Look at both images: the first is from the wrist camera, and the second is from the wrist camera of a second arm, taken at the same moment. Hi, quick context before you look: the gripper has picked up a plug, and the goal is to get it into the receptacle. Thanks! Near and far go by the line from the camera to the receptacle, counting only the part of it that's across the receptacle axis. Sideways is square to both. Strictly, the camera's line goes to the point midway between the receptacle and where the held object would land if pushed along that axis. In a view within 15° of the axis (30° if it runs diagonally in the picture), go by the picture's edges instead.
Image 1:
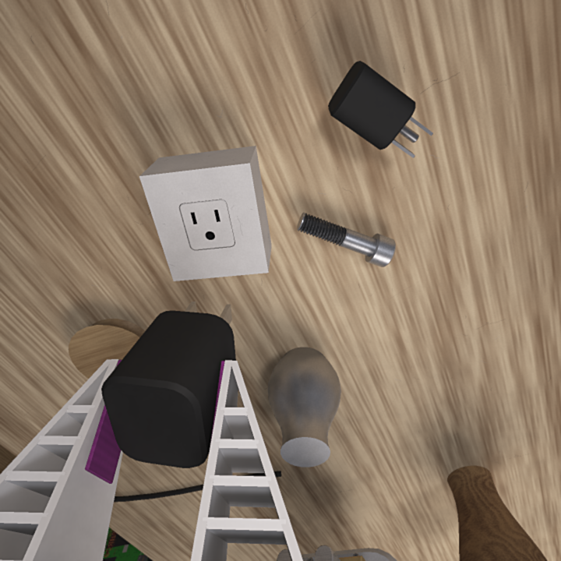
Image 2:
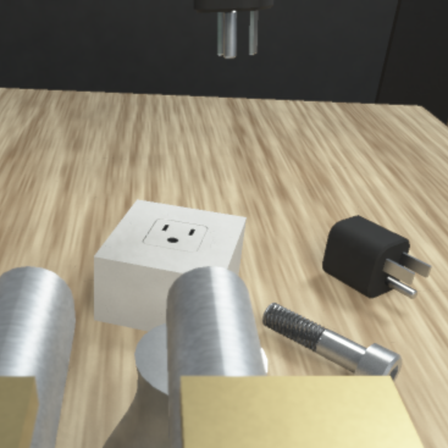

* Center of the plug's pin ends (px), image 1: (213, 322)
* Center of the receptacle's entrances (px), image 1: (207, 225)
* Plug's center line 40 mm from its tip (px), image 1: (166, 404)
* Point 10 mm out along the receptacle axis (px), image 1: (204, 234)
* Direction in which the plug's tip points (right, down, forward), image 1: [0.17, -0.47, 0.87]
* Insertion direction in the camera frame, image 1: [0.04, -0.54, 0.84]
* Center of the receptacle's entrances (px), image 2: (175, 234)
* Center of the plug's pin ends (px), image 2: (233, 55)
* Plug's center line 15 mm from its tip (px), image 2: (234, 13)
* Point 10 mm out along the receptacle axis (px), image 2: (177, 215)
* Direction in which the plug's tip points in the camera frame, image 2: [0.04, 0.91, 0.42]
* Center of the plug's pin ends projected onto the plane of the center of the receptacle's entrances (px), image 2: (213, 242)
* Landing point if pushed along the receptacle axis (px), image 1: (241, 225)
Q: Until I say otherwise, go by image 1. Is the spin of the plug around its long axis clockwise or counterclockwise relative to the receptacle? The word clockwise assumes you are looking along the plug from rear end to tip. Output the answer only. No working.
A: Clockwise
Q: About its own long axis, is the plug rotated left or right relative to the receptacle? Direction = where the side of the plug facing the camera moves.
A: Right
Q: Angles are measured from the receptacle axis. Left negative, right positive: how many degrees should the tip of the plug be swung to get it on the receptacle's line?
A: -8.7°
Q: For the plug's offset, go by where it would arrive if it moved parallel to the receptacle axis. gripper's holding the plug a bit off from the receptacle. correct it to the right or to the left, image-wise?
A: to the left
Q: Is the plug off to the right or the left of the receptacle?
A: It's off to the right.
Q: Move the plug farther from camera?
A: Yes
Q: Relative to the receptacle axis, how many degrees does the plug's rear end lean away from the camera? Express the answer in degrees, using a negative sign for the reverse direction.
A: -1.3
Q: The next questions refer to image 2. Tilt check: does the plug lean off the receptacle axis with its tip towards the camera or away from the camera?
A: Towards
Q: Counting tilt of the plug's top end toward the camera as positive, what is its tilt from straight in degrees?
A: -6.7°
